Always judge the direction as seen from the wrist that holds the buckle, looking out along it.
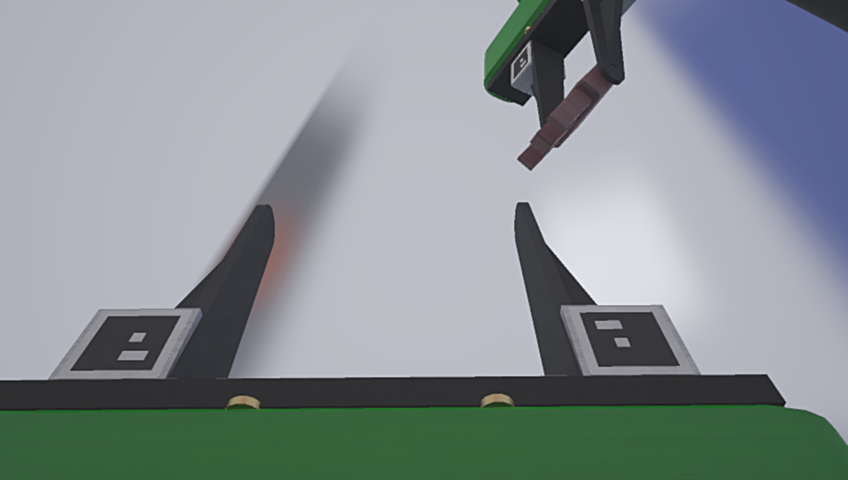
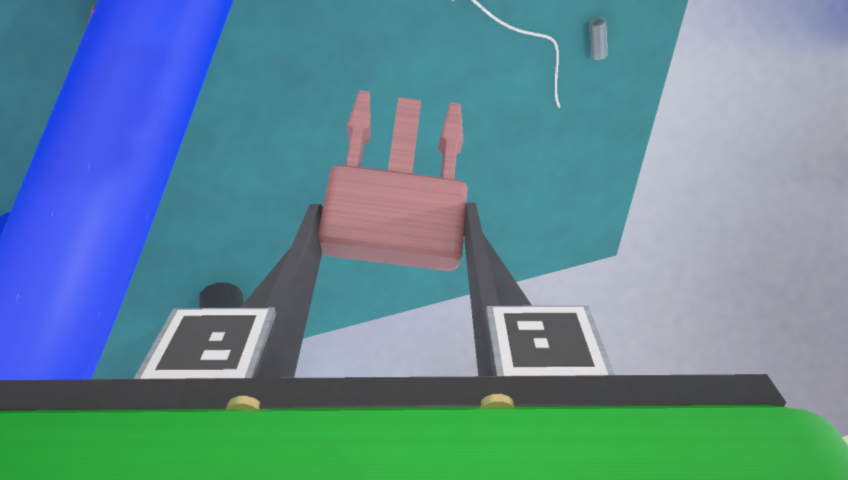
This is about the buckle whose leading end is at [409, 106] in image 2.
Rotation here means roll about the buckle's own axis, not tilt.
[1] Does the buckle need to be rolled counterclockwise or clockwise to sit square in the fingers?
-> Counterclockwise
